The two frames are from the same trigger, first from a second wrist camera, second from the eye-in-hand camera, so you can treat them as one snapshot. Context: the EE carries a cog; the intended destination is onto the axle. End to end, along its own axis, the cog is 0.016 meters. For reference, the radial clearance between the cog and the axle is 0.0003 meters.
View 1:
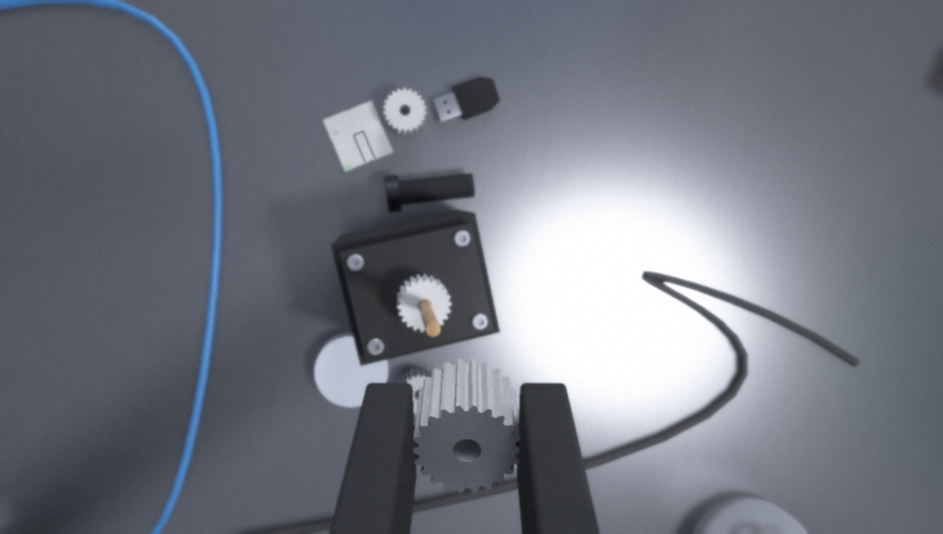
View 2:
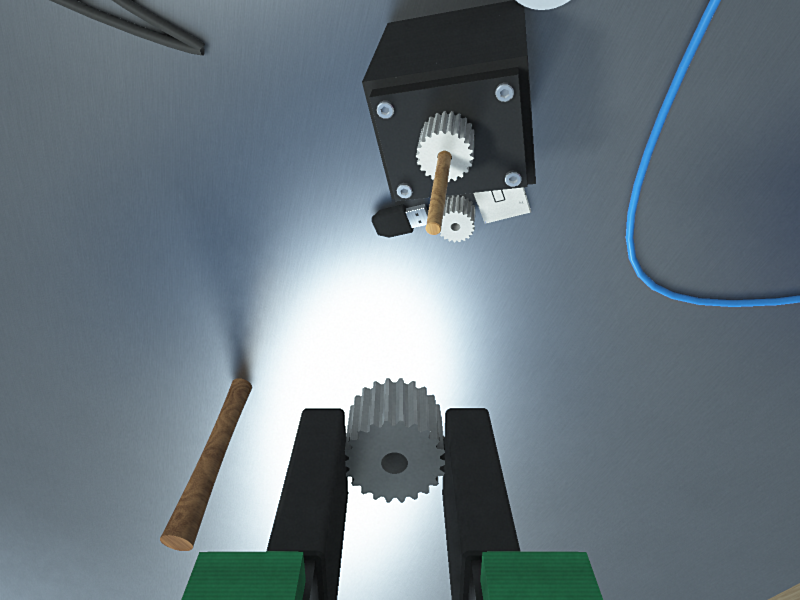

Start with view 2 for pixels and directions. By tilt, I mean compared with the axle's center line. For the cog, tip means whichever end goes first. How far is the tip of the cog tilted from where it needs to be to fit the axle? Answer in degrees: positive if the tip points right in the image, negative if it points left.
-5°
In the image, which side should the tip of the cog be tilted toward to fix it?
Right
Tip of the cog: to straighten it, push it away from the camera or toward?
Toward
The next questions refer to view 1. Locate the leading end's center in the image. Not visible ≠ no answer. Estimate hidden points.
(467, 400)
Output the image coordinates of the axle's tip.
(433, 329)
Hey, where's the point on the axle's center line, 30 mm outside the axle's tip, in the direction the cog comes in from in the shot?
(440, 351)
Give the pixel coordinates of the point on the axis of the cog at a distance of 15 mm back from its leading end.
(467, 445)
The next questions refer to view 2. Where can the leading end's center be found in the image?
(395, 416)
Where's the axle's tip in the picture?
(433, 229)
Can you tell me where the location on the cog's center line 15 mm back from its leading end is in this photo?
(394, 458)
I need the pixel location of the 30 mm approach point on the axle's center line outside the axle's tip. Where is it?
(423, 290)
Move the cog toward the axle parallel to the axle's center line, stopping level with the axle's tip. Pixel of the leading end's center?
(426, 228)
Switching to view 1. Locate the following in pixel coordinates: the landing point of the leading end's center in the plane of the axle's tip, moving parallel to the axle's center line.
(439, 329)
